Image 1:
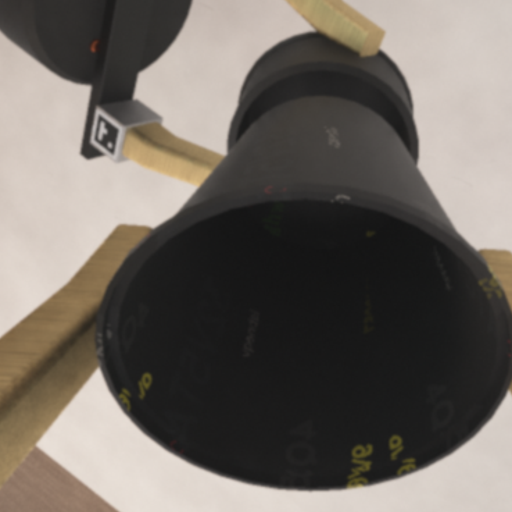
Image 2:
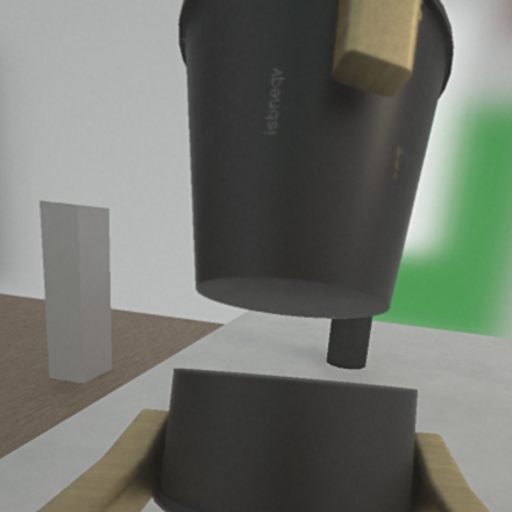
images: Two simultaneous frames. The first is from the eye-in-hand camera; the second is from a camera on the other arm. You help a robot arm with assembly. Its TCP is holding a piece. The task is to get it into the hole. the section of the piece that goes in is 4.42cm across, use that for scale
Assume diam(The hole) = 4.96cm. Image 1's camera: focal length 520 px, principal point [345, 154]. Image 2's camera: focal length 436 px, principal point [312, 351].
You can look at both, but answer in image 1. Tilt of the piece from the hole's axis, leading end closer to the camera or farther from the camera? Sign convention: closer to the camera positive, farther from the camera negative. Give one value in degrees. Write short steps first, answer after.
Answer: Leading end at [322, 178]
50 mm back along its center line: [310, 330]
If it were straight, that would be at [311, 330]
The difference has a component of 0.3 px farther from the camera
At about 4.41 px/mm, that's 0.3 / 4.41 = 0.1 mm
Its rear end leans asin(0.1 / 50) = 0° that way
So: 0
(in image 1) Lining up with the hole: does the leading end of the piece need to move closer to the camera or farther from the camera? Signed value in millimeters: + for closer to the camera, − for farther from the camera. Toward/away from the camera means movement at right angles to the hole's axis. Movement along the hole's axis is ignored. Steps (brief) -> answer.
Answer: Image 1: leading end at [322, 178], hole at [323, 154]
Image 2: leading end at [293, 302], hole at [296, 379]
Let g be the gap along the axis, d the offset away from image 1's camera, and s the offset to the right in image 1
s ≈ 0.1 mm
In image 1 it looks 6.0 mm out along the axis: 0.46 g + 0.89 d = 6.0
In image 2 it looks 17.7 mm out along the axis: 1.0 g - 0.01 s = 17.7
Solving: g = 17.7 mm, d = -2.4 mm
So: -2.4
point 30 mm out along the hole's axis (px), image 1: [319, 214]
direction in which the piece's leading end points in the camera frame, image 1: [0.00, -0.46, 0.89]
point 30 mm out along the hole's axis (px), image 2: [308, 252]
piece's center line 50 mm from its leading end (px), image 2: [313, 97]
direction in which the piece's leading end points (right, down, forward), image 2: [-0.09, 0.99, -0.08]
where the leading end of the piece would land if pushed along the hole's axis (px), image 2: [286, 378]
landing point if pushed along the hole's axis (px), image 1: [324, 146]
